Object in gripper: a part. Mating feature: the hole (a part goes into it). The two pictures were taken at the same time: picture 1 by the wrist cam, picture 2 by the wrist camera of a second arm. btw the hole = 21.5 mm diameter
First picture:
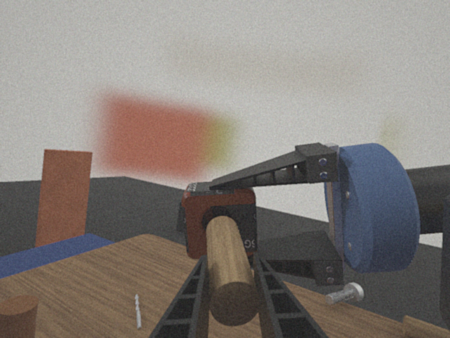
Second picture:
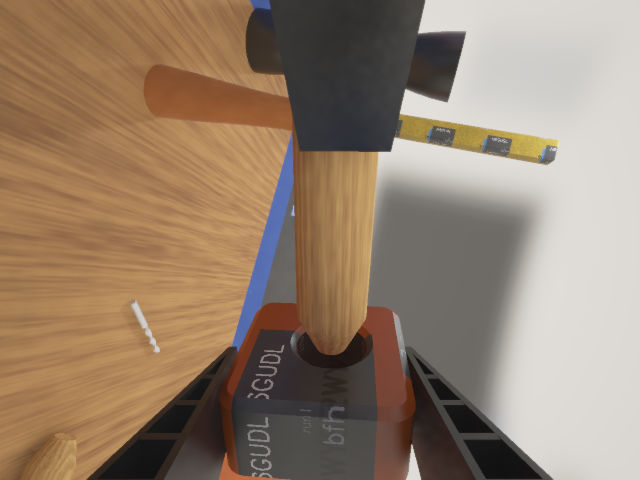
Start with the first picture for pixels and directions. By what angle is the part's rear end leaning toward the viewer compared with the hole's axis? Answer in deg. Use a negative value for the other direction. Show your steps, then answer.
If it were straight, the part would be seen about 25° from end-on
It's seen about 24° from end-on
Its rear end leans 25 - 24 = 1° toward the viewer, so its tip points away from the viewer
Answer: 1
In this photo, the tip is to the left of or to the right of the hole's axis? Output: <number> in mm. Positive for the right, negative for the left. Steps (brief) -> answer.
Tip at (220, 223), hole at (217, 223)
Gap along the axis ≈ 0.5 mm
Pushed straight in, it lands at (220, 222)
Its miss has a component of 3.4 px to the right
Scale that way ≈ 1.49 px/mm
Offset = 3.4 / 1.49 = 2.3 mm
Answer: 2.3
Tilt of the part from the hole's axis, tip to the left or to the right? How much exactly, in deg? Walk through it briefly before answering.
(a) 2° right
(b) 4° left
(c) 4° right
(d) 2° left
Tip at (220, 223)
50 mm back along its center line: (228, 265)
If it were straight, that would be at (220, 268)
The difference has a component of 8.1 px to the right
At about 2.08 px/mm, that's 8.1 / 2.08 = 3.9 mm
Its rear end leans asin(3.9 / 50) = 4° that way, so its tip points to the left
Answer: b
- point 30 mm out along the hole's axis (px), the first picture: (216, 246)
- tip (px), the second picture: (330, 343)
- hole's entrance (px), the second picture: (331, 340)
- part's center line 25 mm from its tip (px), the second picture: (332, 271)
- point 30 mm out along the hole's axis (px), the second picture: (331, 249)
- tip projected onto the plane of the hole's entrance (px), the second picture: (330, 345)
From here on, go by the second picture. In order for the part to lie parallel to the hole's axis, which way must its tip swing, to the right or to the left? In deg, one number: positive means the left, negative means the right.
-1
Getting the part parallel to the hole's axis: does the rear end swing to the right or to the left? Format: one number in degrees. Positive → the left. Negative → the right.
1
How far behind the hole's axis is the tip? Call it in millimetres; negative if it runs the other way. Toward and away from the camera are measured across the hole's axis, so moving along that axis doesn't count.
-2.3
